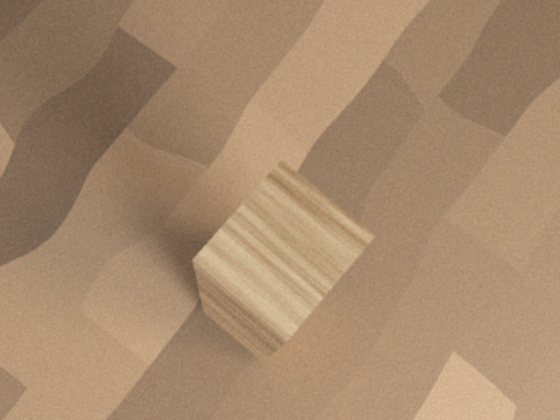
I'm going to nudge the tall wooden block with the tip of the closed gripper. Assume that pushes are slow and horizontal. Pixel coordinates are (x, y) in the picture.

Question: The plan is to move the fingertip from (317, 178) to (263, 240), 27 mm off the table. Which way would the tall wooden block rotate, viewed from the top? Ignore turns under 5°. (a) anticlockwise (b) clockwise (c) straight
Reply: a
